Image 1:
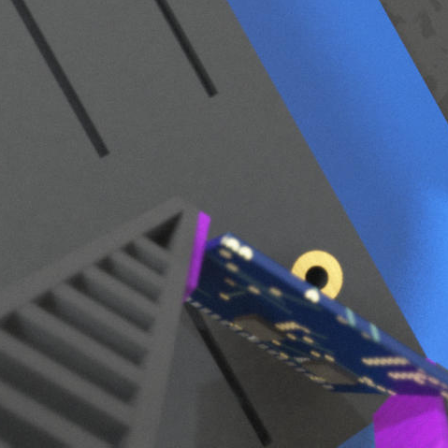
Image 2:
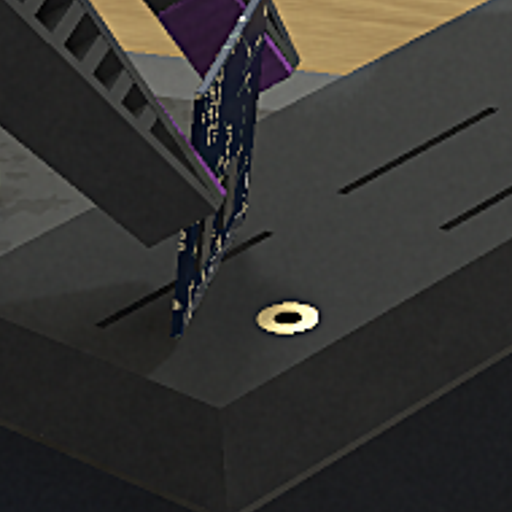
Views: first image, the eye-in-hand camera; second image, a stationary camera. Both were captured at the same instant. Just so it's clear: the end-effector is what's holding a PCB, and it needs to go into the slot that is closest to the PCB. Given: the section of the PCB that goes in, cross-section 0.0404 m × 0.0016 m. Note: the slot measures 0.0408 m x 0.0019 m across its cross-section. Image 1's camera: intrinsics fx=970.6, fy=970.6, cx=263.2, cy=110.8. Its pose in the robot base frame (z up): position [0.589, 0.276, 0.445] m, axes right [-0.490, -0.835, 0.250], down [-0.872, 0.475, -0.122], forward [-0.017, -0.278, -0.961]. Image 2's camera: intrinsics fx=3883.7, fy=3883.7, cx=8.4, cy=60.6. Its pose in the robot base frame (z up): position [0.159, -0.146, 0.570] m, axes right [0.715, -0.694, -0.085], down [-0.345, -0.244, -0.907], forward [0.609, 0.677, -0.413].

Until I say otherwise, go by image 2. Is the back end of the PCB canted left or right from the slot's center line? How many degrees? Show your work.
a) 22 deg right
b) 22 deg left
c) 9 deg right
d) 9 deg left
Leading end at [208, 276]
30 mm back along its center line: [225, 116]
If it were straight, that would be at [196, 109]
The difference has a component of 28.6 px right
At about 6.3 px/mm, that's 28.6 / 6.3 = 4.5 mm
Its back end leans asin(4.5 / 30) = 9° that way, so its leading end points left
Answer: c

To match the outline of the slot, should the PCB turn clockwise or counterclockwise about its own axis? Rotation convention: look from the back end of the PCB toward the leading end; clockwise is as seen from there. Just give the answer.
Clockwise

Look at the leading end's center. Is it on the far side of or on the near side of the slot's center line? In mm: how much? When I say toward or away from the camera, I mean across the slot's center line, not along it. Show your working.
Image 2: leading end at [208, 276], slot at [185, 278]
Image 1: leading end at [241, 330], slot at [212, 344]
Let g be the gap along the axis, d the offset away from image 2's camera, and s the offset to the right in image 2
s ≈ 3.7 mm
In image 2 it looks 0.1 mm out along the axis: 0.88 g + 0.47 d = 0.1
In image 1 it looks 3.3 mm out along the axis: 0.23 g - 0.94 d - 0.25 s = 3.3
Solving: g = 2.2 mm, d = -4.0 mm
Answer: 4.0 mm to the near side

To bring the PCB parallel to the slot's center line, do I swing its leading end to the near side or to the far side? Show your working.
If it were straight, the PCB would be seen about 62° from end-on
It's seen about 58° from end-on
Its back end leans 62 - 58 = 4° to the near side, so its leading end points to the far side
Answer: Near side

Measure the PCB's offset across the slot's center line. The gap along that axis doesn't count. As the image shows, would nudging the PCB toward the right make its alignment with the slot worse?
Yes

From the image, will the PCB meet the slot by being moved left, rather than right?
Yes
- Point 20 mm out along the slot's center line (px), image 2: [177, 169]
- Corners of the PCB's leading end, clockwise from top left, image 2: [235, 216], [244, 218], [180, 339], [170, 337]
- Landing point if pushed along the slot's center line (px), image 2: [209, 288]
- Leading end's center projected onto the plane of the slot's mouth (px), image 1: [238, 329]
